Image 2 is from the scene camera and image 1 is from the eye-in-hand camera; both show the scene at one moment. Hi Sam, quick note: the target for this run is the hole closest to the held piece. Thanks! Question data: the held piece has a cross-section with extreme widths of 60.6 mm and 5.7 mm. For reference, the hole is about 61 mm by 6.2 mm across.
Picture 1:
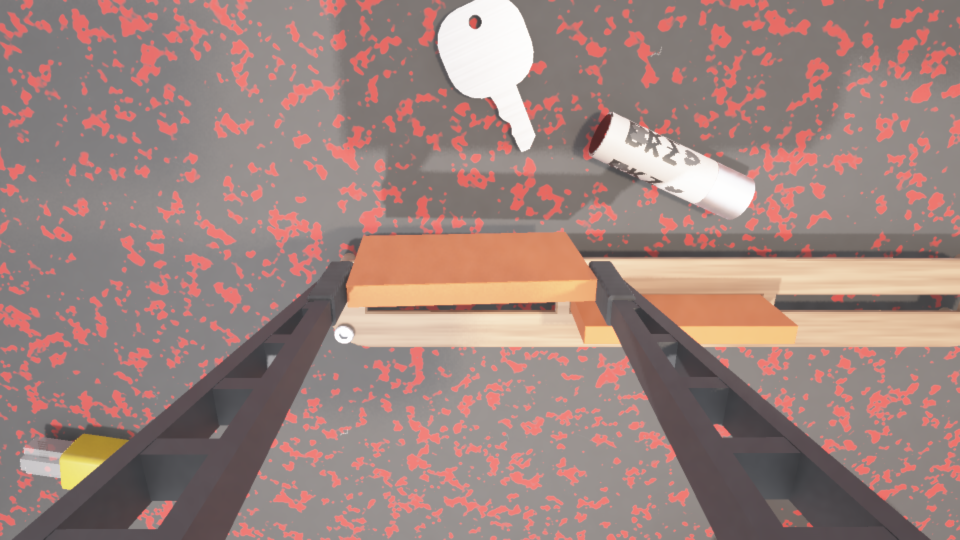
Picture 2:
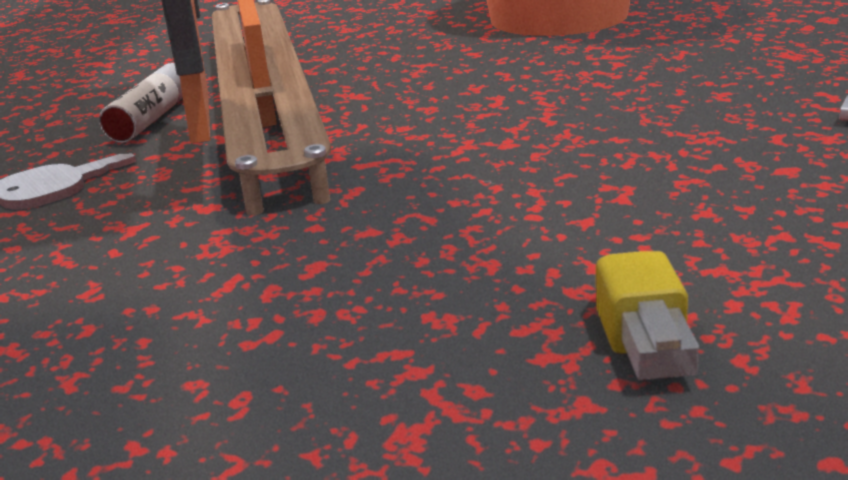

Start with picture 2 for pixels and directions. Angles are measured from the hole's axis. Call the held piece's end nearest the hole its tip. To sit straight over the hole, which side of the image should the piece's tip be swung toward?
Right

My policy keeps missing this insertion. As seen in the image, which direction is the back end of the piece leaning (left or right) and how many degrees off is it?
Right, 2 degrees

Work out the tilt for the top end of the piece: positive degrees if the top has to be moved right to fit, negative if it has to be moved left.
-2°

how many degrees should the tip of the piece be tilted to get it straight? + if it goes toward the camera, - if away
-4°

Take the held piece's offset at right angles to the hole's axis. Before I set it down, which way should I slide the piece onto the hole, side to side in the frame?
Right

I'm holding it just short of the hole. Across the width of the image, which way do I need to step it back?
To the right.
